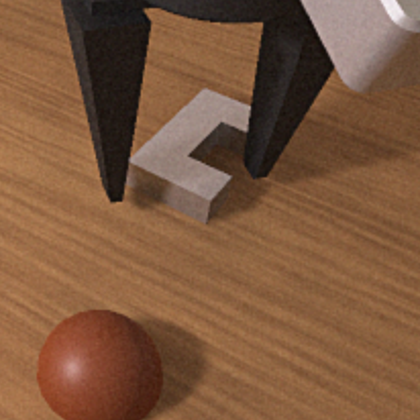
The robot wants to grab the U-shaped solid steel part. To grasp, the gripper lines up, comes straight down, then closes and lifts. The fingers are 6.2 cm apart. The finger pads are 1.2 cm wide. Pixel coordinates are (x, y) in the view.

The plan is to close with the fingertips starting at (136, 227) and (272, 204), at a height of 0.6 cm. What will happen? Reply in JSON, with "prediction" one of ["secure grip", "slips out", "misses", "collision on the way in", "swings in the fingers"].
{"prediction": "slips out"}
